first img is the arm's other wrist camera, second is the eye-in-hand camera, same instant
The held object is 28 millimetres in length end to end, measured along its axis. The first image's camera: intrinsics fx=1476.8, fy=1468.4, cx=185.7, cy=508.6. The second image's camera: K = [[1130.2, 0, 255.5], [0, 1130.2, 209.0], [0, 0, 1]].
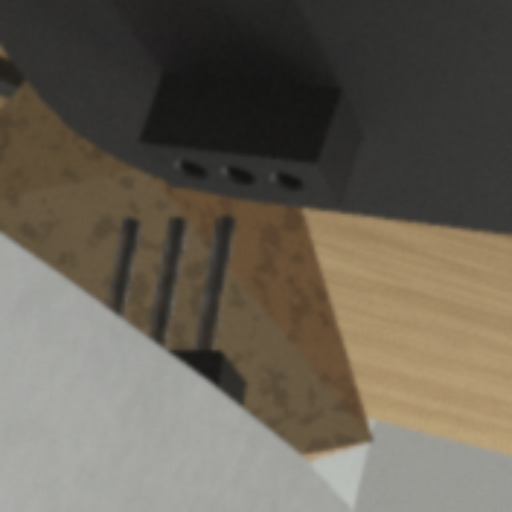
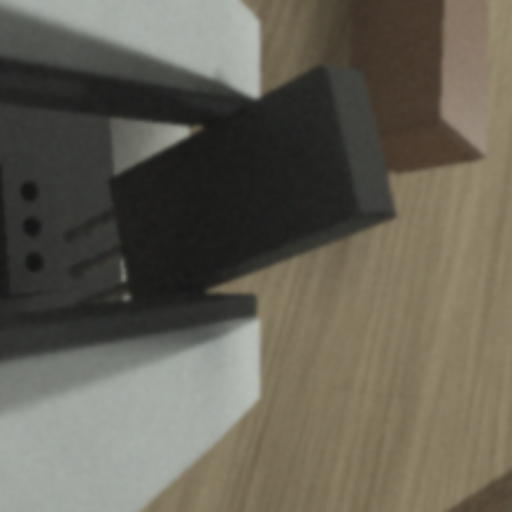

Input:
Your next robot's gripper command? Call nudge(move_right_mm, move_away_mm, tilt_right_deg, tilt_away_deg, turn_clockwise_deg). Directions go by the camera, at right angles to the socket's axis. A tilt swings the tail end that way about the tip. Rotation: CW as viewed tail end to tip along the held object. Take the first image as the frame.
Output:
nudge(2.1, -3.5, -8, 4, 0)
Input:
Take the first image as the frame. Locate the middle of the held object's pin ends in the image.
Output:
[178, 221]
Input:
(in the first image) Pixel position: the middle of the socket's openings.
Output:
[238, 175]
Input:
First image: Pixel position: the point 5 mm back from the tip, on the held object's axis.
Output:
[162, 312]
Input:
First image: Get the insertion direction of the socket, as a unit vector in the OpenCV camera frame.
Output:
[0.31, -0.93, 0.20]
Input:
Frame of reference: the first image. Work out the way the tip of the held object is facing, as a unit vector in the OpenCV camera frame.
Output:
[0.16, -0.95, 0.27]
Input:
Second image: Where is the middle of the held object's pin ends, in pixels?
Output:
[74, 272]
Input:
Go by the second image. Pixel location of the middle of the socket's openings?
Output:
[31, 227]
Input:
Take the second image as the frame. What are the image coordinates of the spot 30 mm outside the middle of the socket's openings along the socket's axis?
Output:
[344, 157]
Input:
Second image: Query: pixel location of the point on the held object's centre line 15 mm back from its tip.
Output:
[208, 210]
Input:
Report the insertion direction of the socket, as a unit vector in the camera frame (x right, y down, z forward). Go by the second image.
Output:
[-0.68, 0.13, 0.72]
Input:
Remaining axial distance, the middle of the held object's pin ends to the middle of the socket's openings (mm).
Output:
2 mm
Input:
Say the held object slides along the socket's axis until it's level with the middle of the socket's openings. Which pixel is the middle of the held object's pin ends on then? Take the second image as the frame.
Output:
[60, 274]
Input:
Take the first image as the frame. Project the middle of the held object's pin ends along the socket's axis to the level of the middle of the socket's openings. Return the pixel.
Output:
[189, 189]
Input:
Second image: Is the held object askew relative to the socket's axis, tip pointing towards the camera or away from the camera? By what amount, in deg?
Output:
1 deg towards
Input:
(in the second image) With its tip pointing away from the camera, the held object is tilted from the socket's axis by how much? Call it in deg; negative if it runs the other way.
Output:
-1
